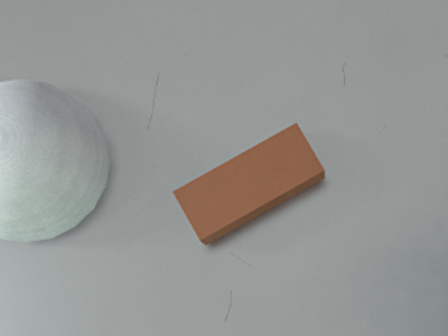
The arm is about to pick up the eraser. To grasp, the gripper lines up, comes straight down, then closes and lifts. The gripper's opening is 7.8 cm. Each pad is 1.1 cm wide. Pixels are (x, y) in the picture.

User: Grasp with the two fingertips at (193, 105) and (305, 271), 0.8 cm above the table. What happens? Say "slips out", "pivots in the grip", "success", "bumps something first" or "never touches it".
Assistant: success
